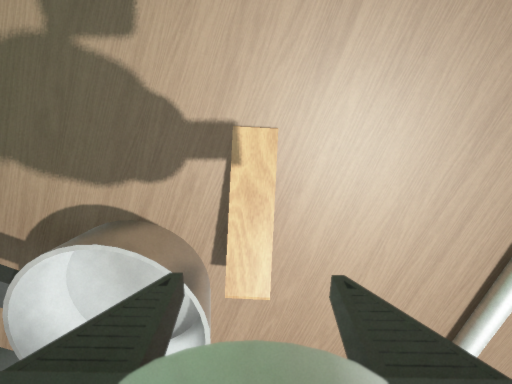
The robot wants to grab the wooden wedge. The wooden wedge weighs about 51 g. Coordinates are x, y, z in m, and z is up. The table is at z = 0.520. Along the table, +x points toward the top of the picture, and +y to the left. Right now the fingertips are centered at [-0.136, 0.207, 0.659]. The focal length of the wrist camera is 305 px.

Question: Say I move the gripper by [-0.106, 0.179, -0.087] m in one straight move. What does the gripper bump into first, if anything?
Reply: Nothing

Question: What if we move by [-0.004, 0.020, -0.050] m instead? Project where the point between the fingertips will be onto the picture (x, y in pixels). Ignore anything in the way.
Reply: [217, 228]

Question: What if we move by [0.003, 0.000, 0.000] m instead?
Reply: [256, 277]

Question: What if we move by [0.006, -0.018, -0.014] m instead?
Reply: [307, 248]

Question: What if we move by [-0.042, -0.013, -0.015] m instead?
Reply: [288, 348]

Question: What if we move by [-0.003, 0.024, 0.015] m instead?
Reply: [173, 327]

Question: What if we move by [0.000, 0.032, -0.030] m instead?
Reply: [182, 241]

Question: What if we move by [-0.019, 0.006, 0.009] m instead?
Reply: [238, 354]
